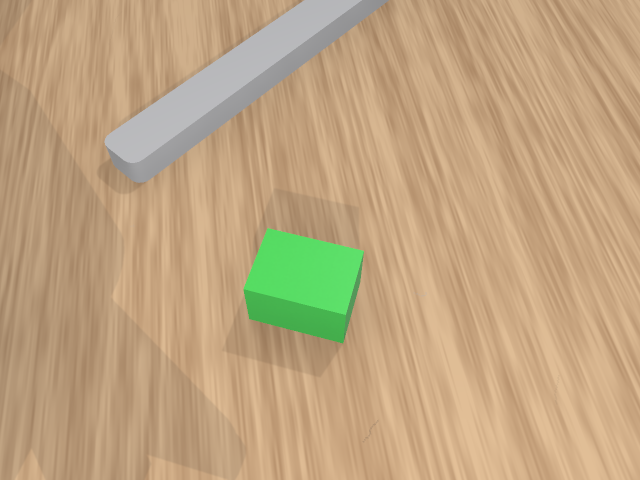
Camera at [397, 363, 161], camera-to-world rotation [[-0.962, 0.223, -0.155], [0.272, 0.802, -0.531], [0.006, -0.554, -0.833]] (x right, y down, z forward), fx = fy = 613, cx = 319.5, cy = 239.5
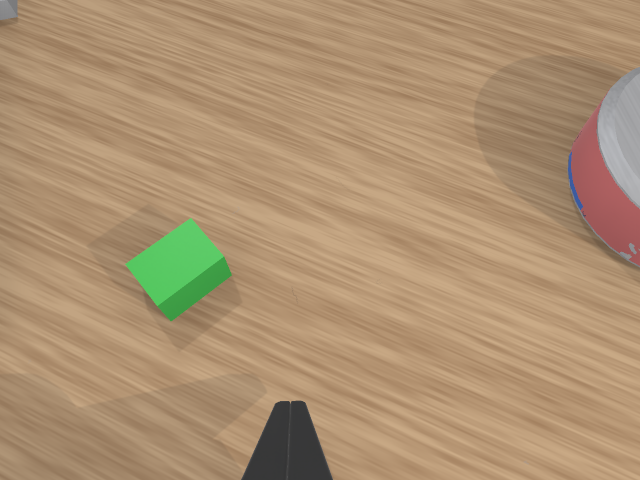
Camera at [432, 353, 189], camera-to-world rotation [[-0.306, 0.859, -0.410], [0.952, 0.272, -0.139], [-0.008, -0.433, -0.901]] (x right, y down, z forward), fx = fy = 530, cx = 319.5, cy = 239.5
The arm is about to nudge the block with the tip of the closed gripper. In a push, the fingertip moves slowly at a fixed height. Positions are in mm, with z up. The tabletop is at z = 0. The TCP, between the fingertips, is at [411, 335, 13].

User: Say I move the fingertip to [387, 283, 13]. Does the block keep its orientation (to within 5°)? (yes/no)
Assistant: no
